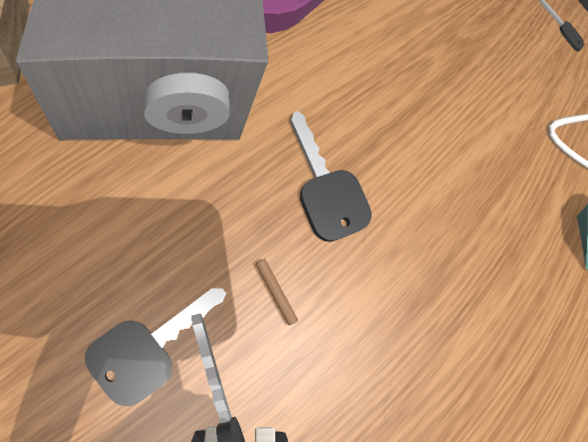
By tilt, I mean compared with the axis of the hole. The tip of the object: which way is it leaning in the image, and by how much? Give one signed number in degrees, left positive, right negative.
11°
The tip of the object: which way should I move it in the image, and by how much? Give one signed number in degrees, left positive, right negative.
-11°
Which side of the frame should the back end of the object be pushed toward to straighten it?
Left
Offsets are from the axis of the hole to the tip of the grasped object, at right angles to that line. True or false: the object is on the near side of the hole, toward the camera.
True
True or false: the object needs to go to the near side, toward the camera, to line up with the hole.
False
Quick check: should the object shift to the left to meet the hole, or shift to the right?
It should shift to the left.
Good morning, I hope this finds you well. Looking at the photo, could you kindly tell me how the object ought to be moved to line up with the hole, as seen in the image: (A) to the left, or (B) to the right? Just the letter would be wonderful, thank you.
A
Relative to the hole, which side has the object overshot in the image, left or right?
Right
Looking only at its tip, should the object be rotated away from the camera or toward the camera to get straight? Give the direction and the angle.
Toward the camera, 9°
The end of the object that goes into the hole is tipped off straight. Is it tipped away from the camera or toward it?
away
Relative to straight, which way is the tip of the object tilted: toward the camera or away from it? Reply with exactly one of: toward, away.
away
